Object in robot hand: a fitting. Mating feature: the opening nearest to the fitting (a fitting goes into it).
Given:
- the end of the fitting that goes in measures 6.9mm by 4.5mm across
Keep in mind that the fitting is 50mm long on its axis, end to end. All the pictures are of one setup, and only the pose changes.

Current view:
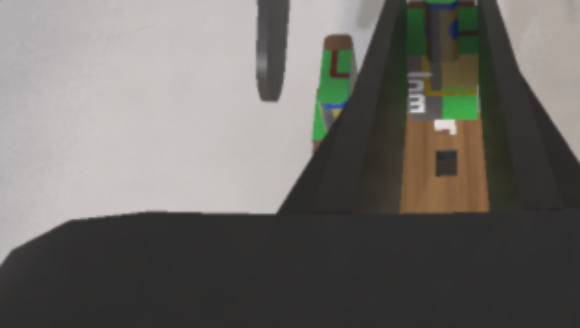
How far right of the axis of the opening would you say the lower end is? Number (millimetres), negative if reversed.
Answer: 0
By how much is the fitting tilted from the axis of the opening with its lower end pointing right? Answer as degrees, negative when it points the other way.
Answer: 0
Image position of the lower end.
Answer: (445, 123)
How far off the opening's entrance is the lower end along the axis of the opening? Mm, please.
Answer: 17 mm

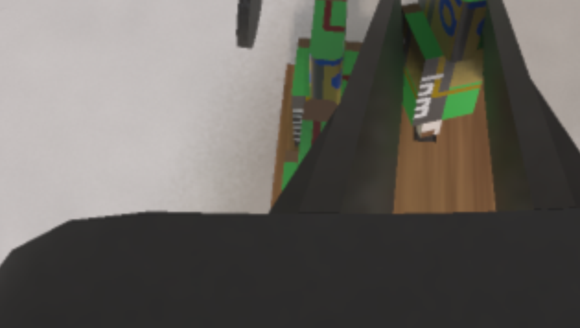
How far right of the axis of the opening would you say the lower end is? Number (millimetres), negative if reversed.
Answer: 0
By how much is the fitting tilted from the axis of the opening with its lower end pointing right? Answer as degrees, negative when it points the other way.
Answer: 0
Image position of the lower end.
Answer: (423, 125)
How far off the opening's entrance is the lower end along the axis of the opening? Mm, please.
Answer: 3 mm

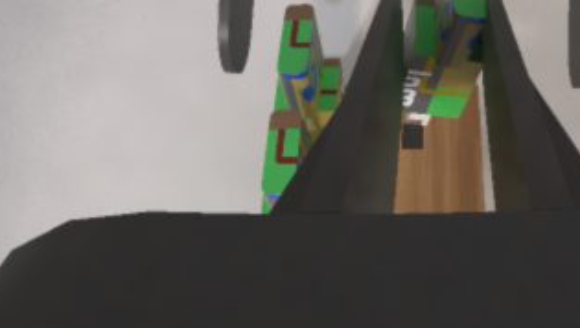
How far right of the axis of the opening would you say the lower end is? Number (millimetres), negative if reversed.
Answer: 1
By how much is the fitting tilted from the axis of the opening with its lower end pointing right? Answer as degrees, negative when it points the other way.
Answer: -13
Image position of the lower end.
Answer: (416, 112)
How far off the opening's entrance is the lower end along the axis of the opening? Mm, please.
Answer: 11 mm

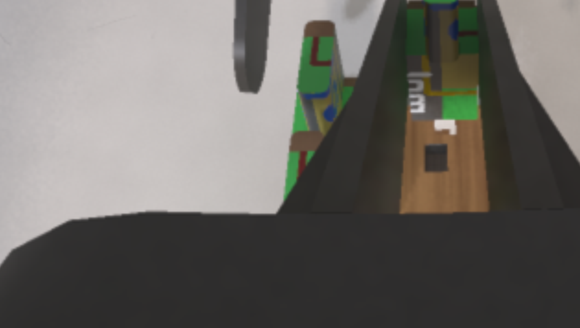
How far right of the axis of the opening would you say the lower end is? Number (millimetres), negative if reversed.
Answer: 2
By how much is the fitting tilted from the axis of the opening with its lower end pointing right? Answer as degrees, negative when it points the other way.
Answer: 0
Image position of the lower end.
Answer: (445, 123)
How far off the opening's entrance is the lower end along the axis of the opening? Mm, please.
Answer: 7 mm

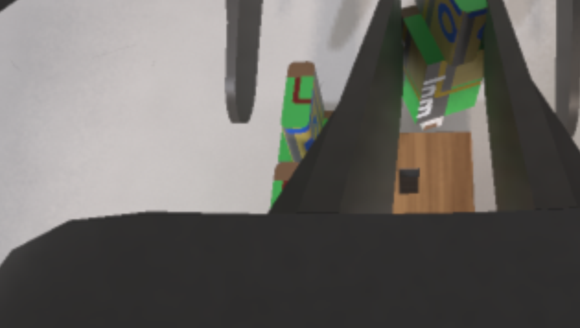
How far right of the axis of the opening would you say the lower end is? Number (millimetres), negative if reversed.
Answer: 6
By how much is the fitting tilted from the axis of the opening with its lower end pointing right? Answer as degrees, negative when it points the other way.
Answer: -8
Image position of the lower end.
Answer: (425, 117)
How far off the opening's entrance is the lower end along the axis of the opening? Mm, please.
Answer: 28 mm

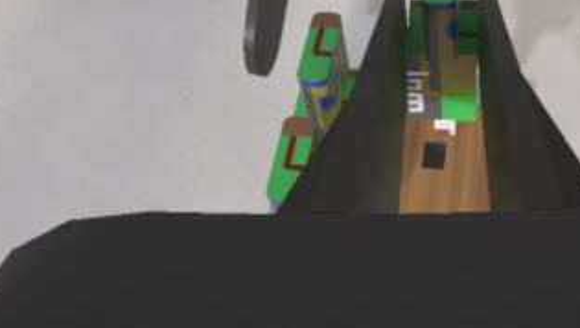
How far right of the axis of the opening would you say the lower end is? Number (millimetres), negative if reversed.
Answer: 3
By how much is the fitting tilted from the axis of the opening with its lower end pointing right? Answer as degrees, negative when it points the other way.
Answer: 0
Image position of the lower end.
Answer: (445, 123)
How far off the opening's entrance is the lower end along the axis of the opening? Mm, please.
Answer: 11 mm

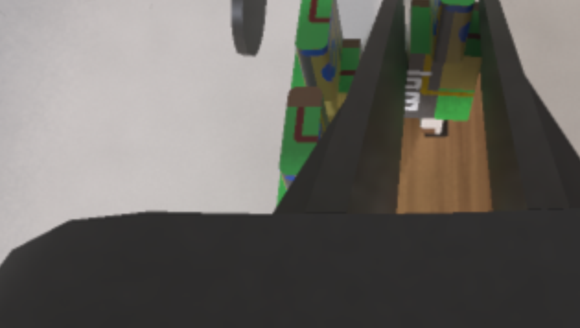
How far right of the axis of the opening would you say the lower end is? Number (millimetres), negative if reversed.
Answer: -1
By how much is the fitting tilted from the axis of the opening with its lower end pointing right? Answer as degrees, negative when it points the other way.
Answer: -7
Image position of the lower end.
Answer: (429, 122)
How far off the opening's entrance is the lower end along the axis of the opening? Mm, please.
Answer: 0 mm

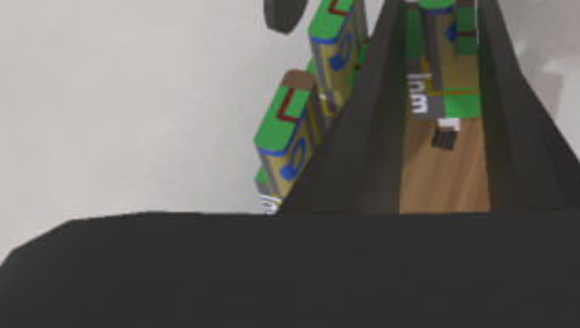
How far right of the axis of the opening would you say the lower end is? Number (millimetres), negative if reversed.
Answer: 1
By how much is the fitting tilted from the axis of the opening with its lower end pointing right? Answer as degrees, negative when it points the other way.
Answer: 2
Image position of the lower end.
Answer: (449, 119)
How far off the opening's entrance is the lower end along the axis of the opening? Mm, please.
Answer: 5 mm
